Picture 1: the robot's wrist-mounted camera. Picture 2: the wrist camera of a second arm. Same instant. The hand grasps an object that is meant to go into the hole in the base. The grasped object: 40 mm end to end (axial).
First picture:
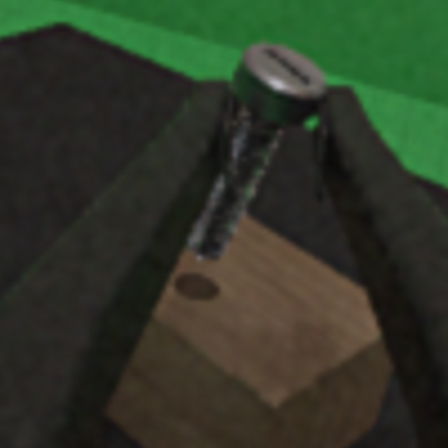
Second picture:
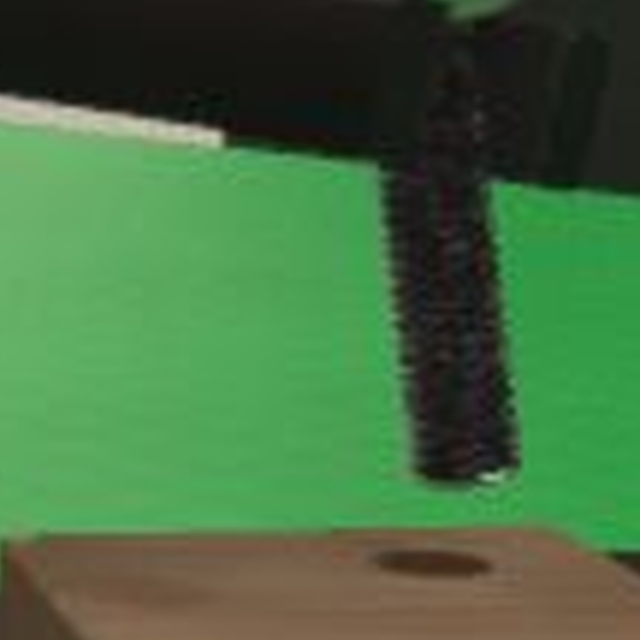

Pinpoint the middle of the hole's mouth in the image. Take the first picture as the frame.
[196, 286]

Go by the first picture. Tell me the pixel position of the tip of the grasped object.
[203, 247]

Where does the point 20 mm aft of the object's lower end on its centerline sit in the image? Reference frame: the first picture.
[243, 160]

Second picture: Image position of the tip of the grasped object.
[467, 472]

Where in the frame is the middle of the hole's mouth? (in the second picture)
[432, 563]

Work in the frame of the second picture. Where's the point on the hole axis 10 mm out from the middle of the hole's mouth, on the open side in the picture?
[440, 427]

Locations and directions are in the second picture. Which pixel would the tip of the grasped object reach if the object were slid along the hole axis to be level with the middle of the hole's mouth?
[461, 569]

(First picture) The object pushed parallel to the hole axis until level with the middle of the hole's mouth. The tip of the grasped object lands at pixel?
[196, 279]

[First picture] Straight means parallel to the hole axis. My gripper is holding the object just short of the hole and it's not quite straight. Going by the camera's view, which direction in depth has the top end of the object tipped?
Toward the camera

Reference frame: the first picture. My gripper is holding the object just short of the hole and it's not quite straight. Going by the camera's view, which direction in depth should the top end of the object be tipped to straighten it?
Away from the camera

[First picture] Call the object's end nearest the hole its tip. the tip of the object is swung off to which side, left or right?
left

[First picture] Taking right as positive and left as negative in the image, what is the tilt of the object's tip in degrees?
-10°

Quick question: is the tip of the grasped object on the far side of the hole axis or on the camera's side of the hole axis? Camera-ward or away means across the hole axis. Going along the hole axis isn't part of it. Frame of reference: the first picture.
far side

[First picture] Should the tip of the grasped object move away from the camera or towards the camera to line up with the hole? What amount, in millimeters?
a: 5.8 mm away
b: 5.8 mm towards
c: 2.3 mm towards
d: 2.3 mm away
c

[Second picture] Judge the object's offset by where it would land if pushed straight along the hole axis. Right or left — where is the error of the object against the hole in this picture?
Right
